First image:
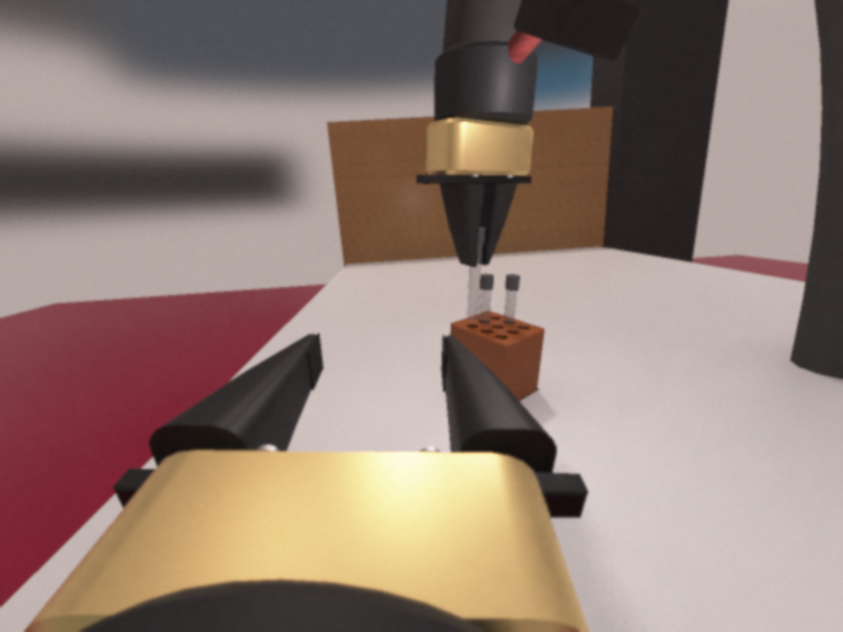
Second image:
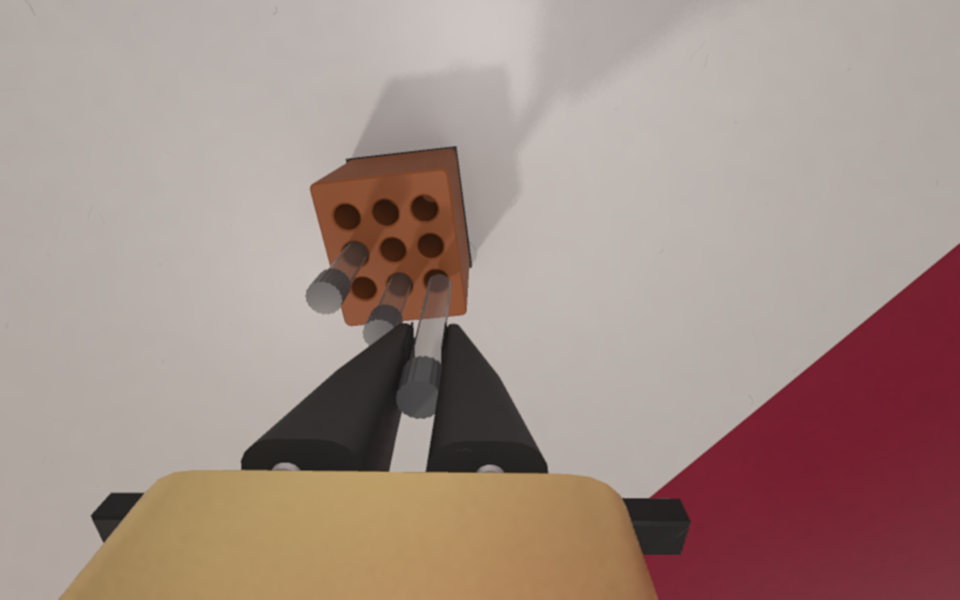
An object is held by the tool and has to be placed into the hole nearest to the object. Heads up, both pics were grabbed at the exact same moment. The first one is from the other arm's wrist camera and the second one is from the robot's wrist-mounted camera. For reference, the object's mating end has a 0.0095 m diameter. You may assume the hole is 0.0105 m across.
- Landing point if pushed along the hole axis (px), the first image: (471, 326)
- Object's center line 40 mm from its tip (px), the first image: (474, 272)
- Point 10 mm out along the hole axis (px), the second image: (434, 291)
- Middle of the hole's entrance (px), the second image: (436, 281)
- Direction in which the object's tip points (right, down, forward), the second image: [-0.01, -0.41, 0.91]
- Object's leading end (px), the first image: (472, 318)
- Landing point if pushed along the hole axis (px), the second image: (441, 277)
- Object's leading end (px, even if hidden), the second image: (439, 284)
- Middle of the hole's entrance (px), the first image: (472, 325)

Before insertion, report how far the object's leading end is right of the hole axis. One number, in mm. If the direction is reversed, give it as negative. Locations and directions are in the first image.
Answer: -0.4
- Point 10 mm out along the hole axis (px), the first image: (473, 314)
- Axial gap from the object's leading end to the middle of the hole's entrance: 7.5 mm
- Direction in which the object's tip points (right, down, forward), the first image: [0.00, 0.93, 0.36]
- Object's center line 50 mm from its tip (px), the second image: (428, 348)

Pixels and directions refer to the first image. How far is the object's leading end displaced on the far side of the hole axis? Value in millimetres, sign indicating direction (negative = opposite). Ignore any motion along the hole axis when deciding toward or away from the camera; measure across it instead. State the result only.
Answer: -2.9

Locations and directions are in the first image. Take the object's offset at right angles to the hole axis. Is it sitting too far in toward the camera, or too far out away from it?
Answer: Too far in toward the camera

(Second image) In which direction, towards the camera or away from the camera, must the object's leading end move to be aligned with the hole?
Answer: Away
